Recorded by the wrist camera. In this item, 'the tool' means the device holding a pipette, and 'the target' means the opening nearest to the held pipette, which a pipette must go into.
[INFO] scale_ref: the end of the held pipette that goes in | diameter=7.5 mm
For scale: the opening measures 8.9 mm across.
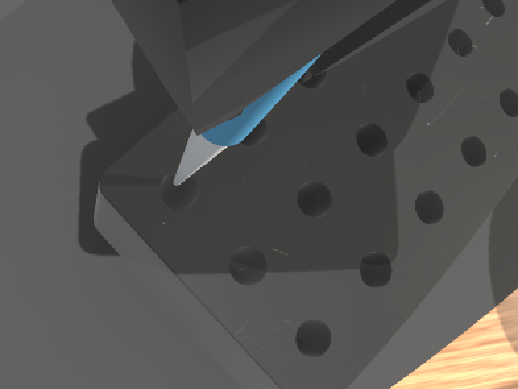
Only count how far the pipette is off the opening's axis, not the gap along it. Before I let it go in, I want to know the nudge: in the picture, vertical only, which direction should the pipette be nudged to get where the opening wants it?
Down
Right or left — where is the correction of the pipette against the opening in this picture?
Right
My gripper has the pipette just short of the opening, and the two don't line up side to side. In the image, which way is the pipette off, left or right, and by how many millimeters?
Left, 1 mm
